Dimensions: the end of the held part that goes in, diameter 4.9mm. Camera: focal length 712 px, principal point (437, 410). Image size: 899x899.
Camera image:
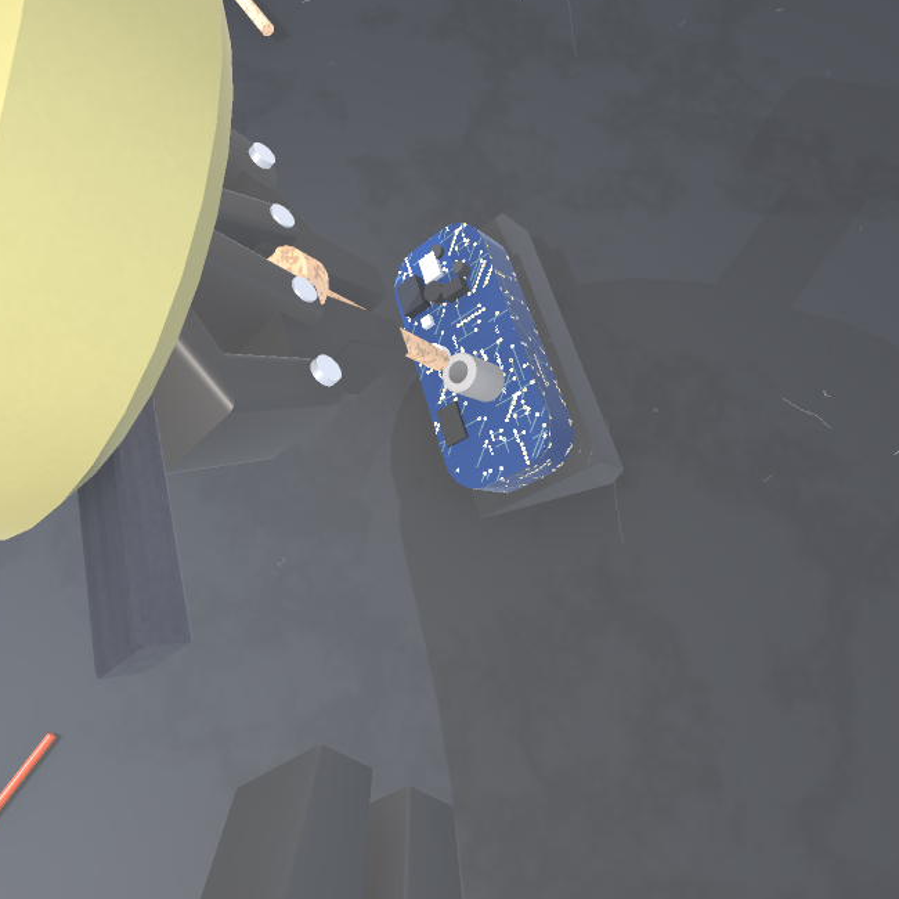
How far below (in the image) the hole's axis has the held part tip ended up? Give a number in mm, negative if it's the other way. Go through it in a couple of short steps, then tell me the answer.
Tip at (439, 360), hole at (458, 372)
Gap along the axis ≈ 10.0 mm
Pushed straight in, it lands at (464, 369)
Its miss has a component of 4.5 px toward the top of the picture
Scale that way ≈ 4.15 px/mm
Offset = 4.5 / 4.15 = 1.1 mm
=> -1.1
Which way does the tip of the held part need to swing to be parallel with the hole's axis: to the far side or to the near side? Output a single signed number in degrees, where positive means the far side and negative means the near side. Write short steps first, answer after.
If it were straight, the held part would be seen about 39° from end-on
It's seen about 32° from end-on
Its tail end leans 39 - 32 = 7° to the near side, so its tip points to the far side
=> -7
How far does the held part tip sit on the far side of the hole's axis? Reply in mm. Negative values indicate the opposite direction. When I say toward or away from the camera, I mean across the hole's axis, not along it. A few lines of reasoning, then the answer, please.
Tip at (439, 360), hole at (458, 372)
Gap along the axis ≈ 10.0 mm
Pushed straight in, it lands at (464, 369)
Its miss has a component of 5.2 px to the near side
Scale that way ≈ 3.29 px/mm
Offset = 5.2 / 3.29 = 1.6 mm
=> -1.6
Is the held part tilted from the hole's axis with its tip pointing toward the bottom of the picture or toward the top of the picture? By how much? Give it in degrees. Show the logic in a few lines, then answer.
Tip at (439, 360)
10 mm back along its center line: (418, 349)
If it were straight, that would be at (412, 350)
The difference has a component of 2.5 px toward the top of the picture
At about 4.6 px/mm, that's 2.5 / 4.6 = 0.5 mm
Its tail end leans asin(0.5 / 10) = 3° that way, so its tip points toward the bottom of the picture
=> down, 3°
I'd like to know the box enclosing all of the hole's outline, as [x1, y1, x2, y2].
[448, 360, 467, 383]
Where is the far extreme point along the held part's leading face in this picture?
(431, 357)
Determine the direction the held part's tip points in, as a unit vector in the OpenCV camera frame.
[0.47, 0.17, 0.86]
